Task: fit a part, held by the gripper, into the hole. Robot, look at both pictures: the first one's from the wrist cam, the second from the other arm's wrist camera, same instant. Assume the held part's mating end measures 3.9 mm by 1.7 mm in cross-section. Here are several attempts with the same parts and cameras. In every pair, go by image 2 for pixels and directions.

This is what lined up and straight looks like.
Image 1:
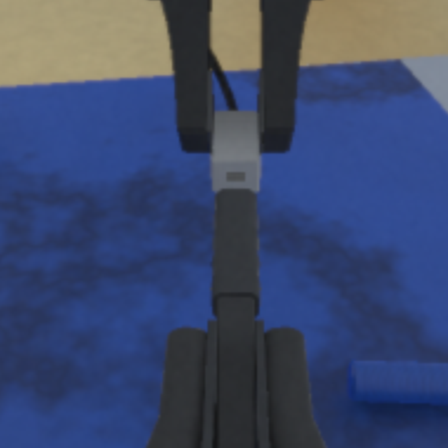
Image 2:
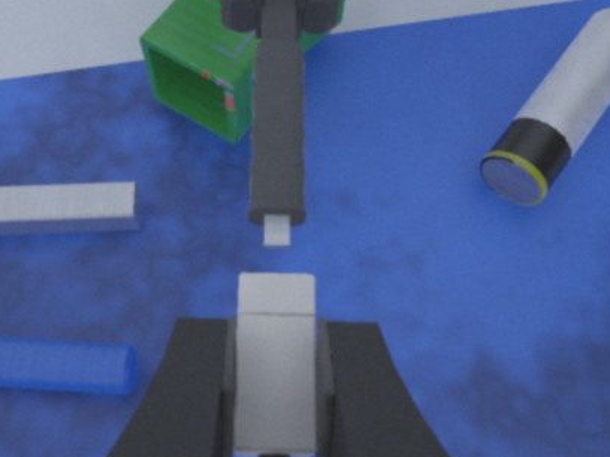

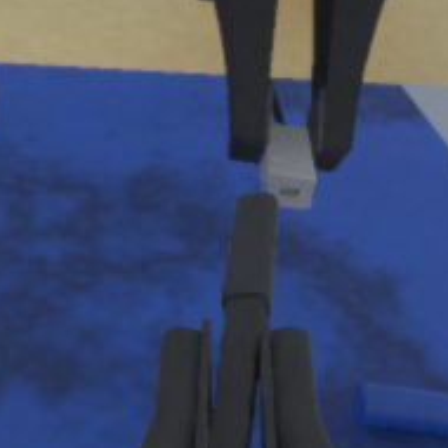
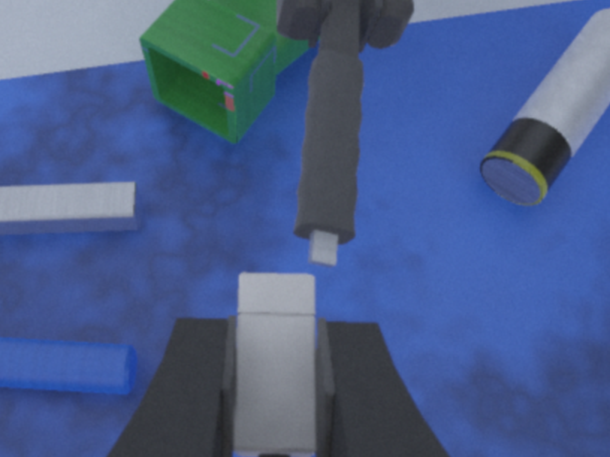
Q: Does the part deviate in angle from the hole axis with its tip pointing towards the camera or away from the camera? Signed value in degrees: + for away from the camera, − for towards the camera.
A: 0.6
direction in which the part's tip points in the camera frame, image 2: [-0.12, 0.88, -0.46]

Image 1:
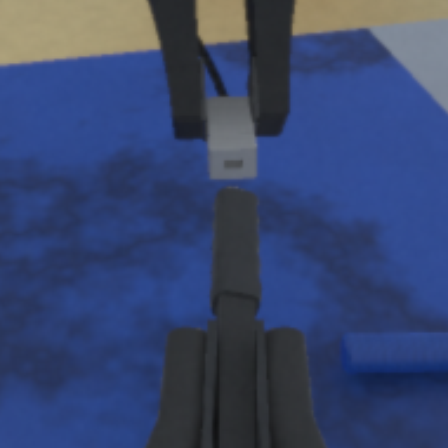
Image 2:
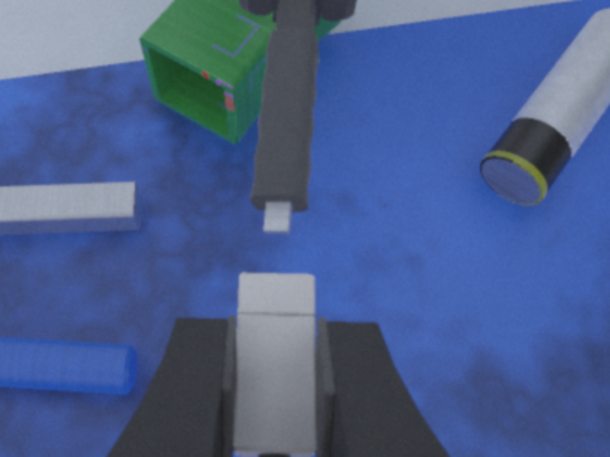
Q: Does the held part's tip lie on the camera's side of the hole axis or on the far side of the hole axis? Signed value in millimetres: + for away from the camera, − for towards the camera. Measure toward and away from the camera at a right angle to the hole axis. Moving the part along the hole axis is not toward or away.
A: 1
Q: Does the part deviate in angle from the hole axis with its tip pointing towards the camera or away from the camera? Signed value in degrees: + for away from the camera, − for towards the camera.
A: 2.7
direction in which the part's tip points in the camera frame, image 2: [-0.10, 0.90, -0.43]
